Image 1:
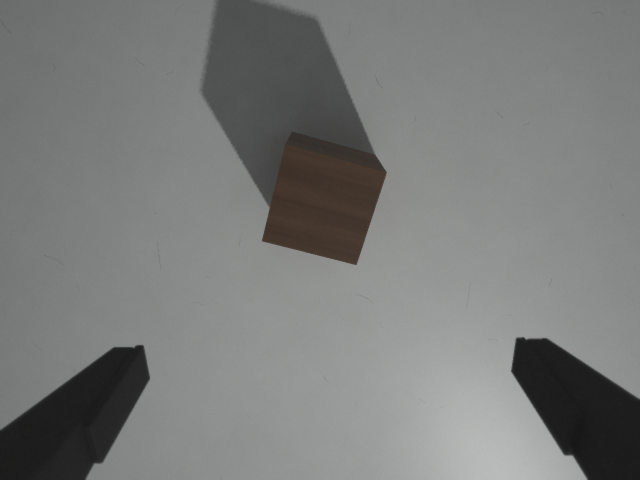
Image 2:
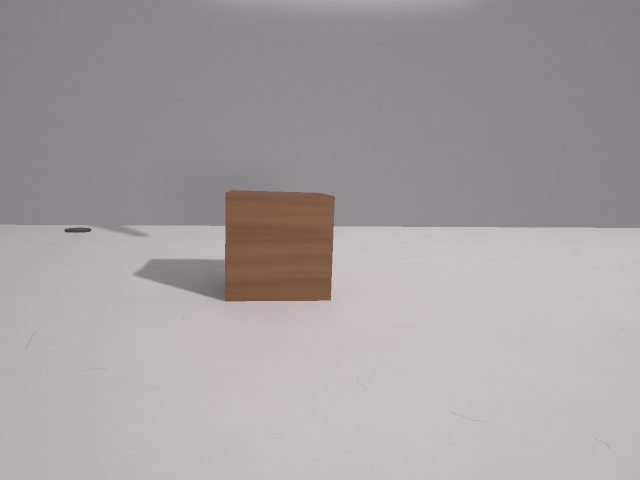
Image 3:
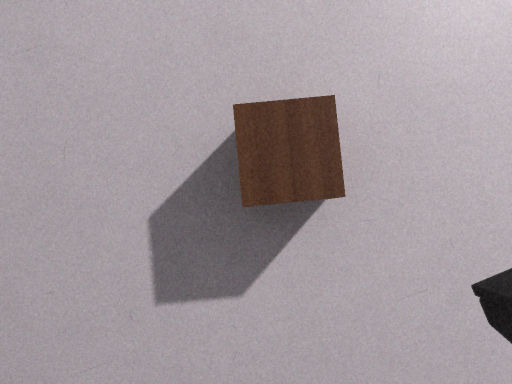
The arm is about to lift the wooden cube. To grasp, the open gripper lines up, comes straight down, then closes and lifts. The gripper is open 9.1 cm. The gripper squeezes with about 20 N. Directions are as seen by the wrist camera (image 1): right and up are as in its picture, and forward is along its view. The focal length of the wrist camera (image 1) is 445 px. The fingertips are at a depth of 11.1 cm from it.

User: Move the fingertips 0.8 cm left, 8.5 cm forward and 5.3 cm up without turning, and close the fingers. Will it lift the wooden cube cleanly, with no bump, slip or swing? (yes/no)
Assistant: yes

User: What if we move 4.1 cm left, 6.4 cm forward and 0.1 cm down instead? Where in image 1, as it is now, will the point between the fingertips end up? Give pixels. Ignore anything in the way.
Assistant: (220, 317)

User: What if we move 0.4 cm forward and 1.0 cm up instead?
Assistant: (328, 313)
